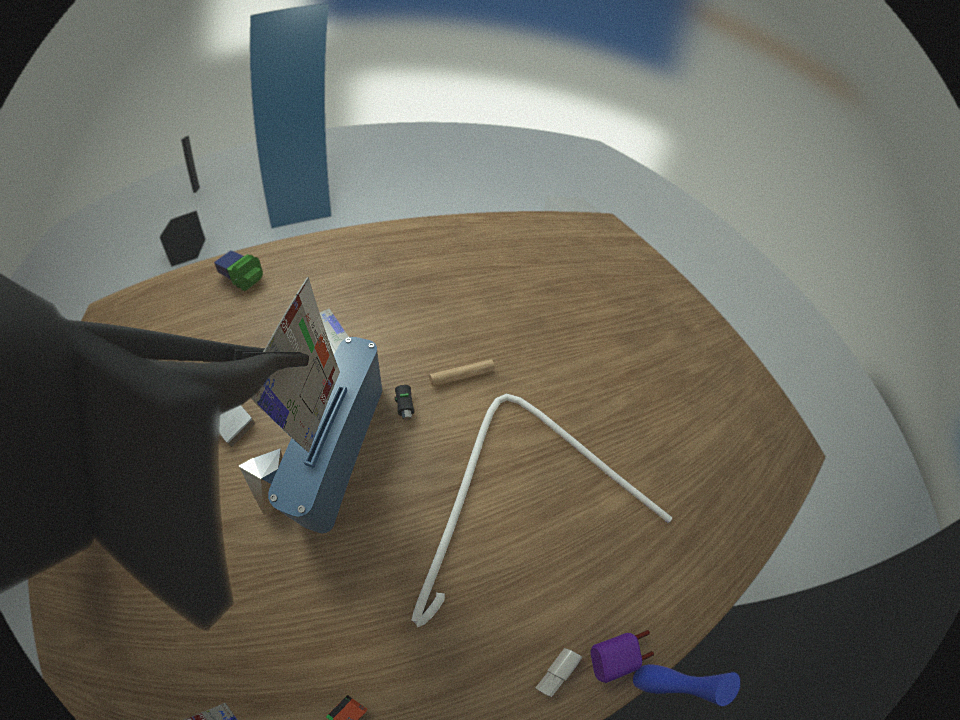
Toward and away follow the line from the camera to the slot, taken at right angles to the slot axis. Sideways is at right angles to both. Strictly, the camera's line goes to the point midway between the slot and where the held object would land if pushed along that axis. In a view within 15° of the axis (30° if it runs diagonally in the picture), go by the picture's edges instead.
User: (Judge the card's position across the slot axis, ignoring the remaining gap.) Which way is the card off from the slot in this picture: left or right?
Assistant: right
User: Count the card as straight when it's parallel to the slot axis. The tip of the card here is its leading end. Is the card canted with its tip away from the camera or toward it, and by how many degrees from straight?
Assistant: Tip away from the camera, 9°
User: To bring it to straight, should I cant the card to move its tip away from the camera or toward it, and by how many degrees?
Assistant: Tip toward the camera, 9°
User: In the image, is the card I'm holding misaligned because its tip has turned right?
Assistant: Yes
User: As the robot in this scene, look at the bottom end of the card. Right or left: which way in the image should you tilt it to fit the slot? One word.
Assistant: left
